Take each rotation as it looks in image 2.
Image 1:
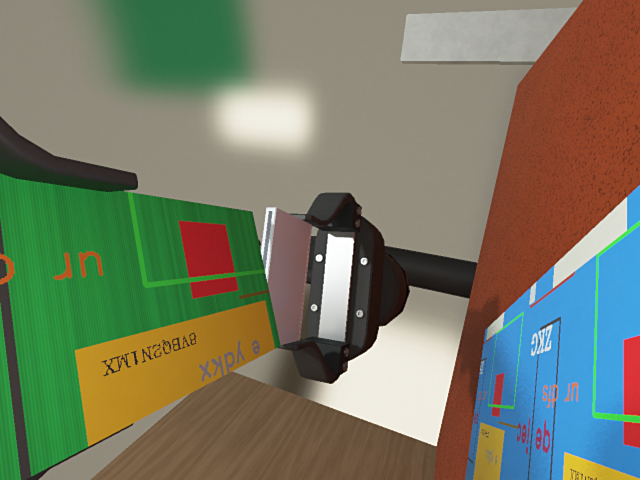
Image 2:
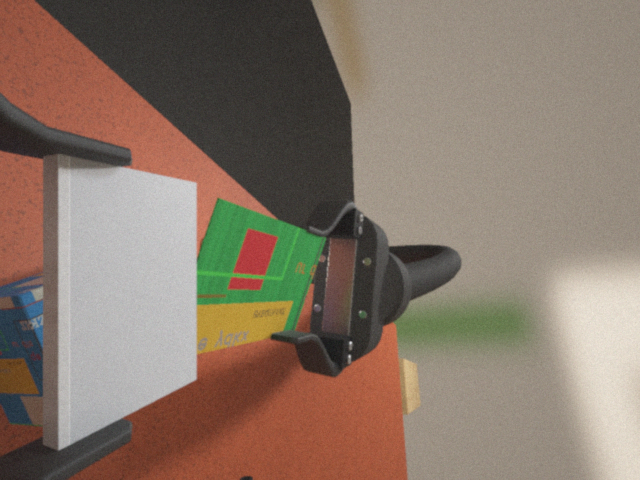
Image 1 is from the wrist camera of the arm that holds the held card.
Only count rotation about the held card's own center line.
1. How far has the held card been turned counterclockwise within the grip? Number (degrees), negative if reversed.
-15
